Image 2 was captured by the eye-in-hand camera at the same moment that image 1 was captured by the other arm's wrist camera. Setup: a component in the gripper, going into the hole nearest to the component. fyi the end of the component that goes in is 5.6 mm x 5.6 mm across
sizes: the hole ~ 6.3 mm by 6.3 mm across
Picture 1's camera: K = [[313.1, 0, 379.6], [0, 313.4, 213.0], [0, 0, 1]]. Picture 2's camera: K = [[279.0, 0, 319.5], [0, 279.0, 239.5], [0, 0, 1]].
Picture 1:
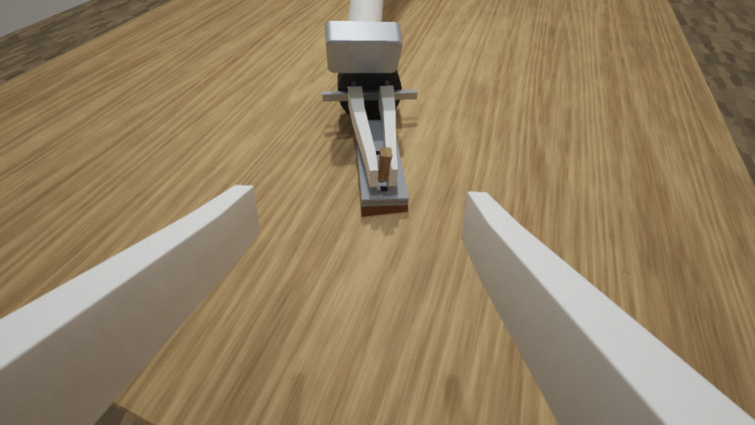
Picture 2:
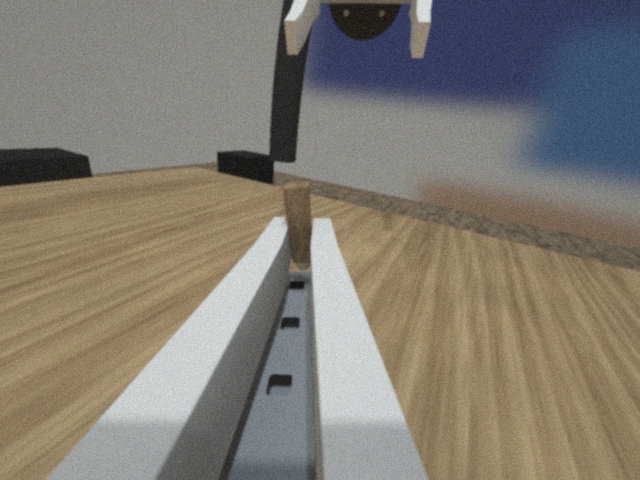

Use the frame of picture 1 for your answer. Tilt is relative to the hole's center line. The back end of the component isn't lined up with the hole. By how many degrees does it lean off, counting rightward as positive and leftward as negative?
+3°
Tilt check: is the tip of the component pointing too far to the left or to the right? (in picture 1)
left
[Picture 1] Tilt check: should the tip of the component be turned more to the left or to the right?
right
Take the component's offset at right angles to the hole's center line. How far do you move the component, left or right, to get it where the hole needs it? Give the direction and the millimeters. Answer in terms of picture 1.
3.4 mm right
